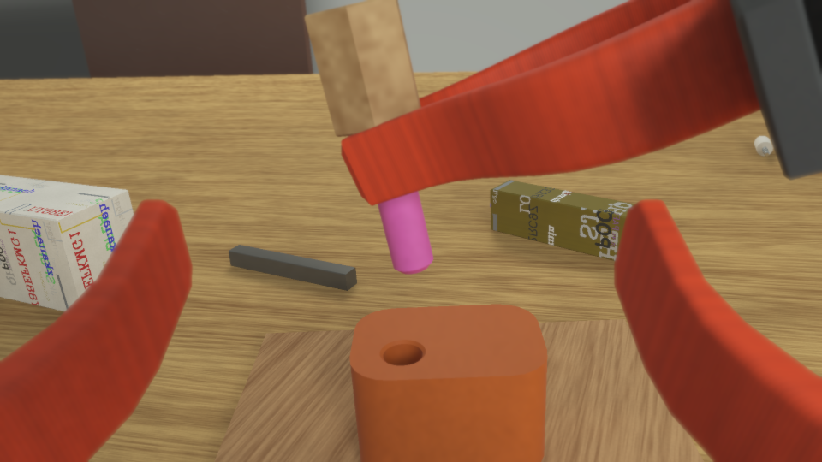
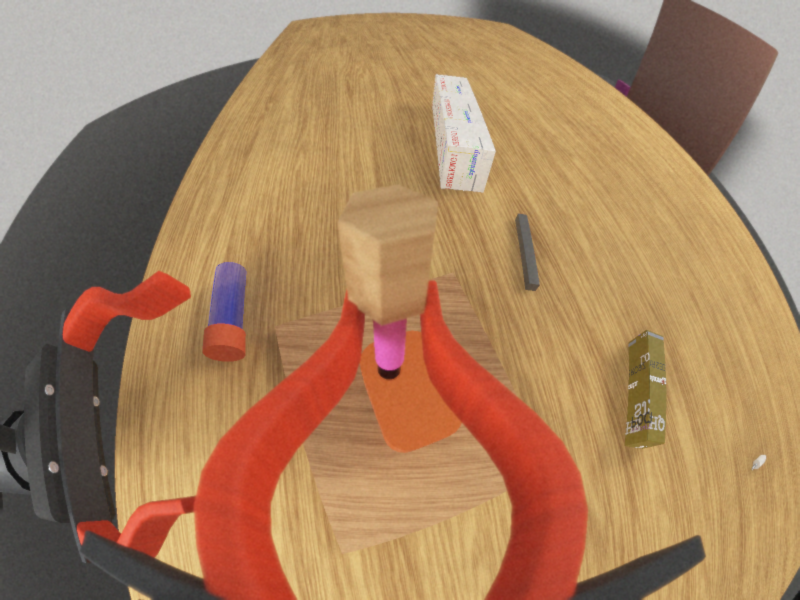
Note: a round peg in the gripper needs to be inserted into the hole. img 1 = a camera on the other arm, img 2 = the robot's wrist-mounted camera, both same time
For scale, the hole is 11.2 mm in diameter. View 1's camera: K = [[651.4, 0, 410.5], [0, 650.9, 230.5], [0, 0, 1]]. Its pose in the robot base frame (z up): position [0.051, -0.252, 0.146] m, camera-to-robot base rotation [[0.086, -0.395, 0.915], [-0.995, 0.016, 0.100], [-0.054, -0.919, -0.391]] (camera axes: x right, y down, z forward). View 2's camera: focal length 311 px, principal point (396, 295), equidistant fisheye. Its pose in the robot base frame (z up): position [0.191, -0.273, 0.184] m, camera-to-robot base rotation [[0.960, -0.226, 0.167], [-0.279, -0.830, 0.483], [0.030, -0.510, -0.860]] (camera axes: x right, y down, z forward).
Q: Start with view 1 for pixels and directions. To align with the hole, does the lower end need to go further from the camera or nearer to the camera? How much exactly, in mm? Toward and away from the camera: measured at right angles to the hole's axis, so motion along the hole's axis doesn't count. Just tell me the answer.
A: 1.9 mm further

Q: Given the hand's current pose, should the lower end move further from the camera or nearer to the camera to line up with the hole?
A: further

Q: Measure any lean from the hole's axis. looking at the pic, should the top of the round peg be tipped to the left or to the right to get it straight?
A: right

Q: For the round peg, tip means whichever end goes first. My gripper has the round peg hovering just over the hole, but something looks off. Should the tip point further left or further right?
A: Further left.

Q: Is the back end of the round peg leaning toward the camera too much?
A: No

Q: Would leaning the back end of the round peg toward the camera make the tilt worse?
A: No

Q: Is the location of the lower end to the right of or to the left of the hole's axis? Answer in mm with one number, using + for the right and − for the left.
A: 4.7

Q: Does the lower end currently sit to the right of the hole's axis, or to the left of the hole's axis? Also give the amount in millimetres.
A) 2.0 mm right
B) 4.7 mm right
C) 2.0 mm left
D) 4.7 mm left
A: B

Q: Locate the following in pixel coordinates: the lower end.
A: (414, 267)

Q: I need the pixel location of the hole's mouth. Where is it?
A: (402, 352)

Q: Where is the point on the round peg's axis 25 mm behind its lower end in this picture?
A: (393, 177)

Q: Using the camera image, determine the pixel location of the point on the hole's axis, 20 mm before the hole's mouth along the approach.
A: (398, 289)

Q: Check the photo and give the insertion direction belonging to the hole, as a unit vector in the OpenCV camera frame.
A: [0.05, 0.92, 0.39]

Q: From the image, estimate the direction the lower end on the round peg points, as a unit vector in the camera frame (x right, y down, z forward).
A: [0.22, 0.92, 0.34]

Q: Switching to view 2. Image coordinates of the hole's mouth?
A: (389, 367)

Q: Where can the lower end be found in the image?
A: (389, 359)

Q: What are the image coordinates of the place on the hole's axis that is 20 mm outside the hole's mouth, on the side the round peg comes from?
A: (389, 353)

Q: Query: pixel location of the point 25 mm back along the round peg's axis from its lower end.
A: (389, 321)

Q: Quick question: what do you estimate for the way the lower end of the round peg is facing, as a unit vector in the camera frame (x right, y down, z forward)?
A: [-0.02, 0.65, 0.76]

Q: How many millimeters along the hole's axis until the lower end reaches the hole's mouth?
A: 27.0 mm

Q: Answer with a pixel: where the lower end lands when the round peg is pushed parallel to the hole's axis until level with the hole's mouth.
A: (389, 378)

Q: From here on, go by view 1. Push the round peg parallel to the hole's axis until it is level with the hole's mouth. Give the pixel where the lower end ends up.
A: (419, 355)
